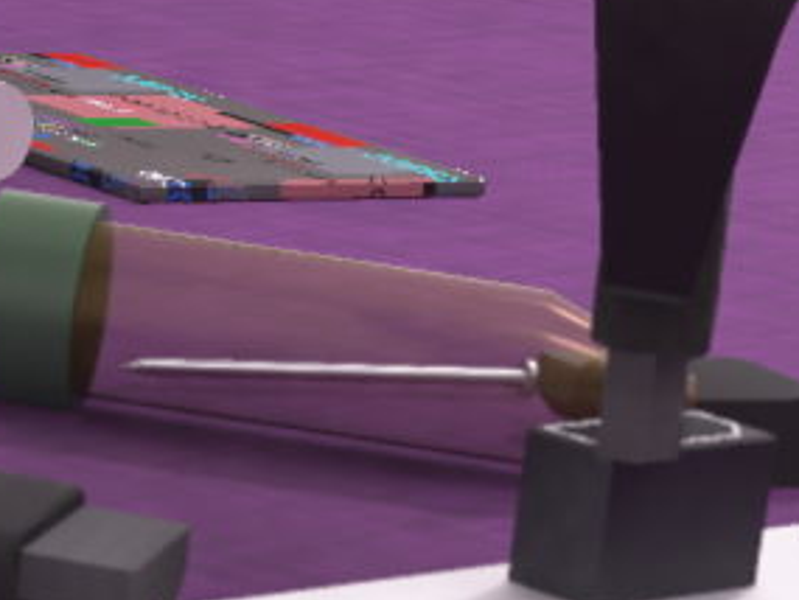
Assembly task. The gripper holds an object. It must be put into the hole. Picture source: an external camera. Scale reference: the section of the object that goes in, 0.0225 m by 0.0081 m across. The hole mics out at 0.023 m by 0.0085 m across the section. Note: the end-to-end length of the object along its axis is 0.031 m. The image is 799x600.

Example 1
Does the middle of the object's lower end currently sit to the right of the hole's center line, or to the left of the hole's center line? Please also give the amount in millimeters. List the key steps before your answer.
Bottom at [641, 437], hole at [654, 430]
Gap along the axis ≈ 0.5 mm
Pushed straight in, it lands at [640, 442]
Its miss has a component of 12.2 px to the left
Scale that way ≈ 9.73 px/mm
Offset = 12.2 / 9.73 = 1.3 mm
Answer: 1.3 mm left

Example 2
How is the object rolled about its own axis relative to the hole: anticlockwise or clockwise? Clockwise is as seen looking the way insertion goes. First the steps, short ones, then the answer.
Across its bottom, its midline runs from [602, 432] to [680, 442]
Matched to the hole, that would run from [612, 428] to [671, 447]
So it's rolled about 38° anticlockwise
Answer: anticlockwise

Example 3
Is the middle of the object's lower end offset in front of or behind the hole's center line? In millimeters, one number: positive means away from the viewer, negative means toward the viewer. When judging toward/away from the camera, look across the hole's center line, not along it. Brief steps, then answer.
Bottom at [641, 437], hole at [654, 430]
Gap along the axis ≈ 0.5 mm
Pushed straight in, it lands at [640, 442]
Its miss has a component of 13.8 px toward the viewer
Scale that way ≈ 2.01 px/mm
Offset = 13.8 / 2.01 = 6.9 mm
Answer: -6.9

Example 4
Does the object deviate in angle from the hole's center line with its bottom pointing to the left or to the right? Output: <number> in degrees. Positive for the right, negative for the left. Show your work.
Bottom at [641, 437]
10 mm back along its center line: [652, 342]
If it were straight, that would be at [655, 342]
The difference has a component of 2.2 px to the left
At about 9.85 px/mm, that's 2.2 / 9.85 = 0.2 mm
Its top leans asin(0.2 / 10) = 1° that way, so its bottom points to the right
Answer: +1
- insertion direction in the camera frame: [-0.14, 0.96, 0.26]
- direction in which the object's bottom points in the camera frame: [-0.12, 0.95, 0.28]
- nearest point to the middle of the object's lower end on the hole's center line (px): [655, 425]
